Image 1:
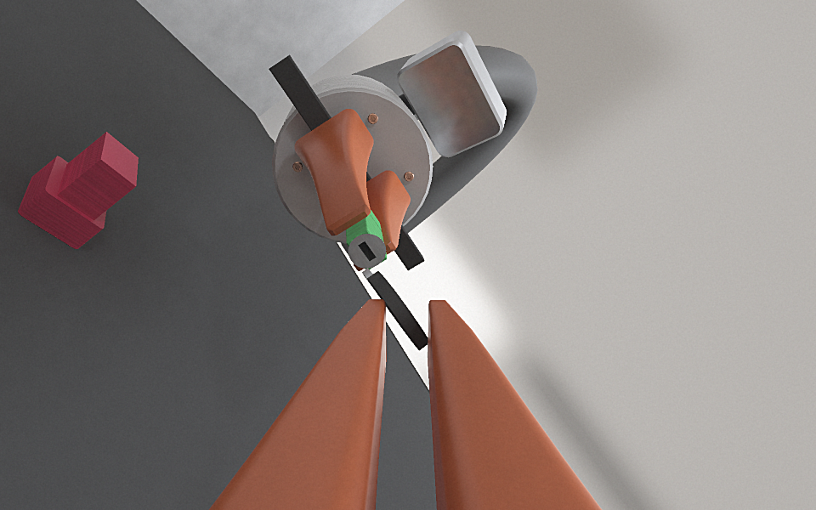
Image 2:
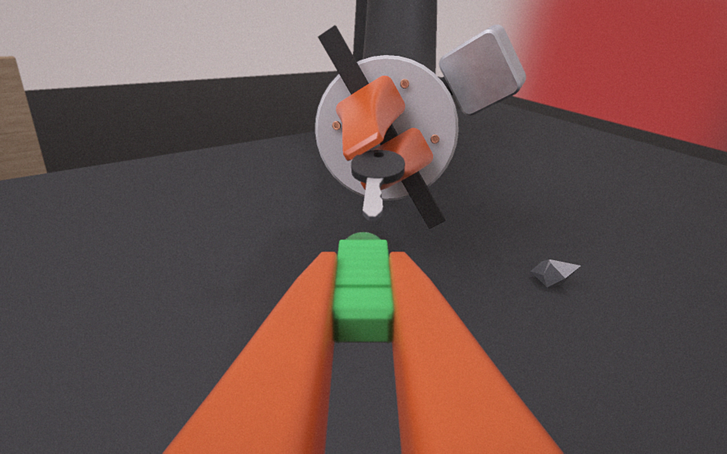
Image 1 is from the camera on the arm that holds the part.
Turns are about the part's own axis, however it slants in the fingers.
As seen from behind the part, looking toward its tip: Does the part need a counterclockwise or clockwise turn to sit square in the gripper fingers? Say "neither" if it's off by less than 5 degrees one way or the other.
clockwise
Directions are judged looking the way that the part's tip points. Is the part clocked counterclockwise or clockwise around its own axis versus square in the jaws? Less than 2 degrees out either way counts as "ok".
counterclockwise
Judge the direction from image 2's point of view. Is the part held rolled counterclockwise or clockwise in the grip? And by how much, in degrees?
33 degrees clockwise
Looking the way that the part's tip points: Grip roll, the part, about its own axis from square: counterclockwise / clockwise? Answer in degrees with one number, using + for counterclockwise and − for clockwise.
33
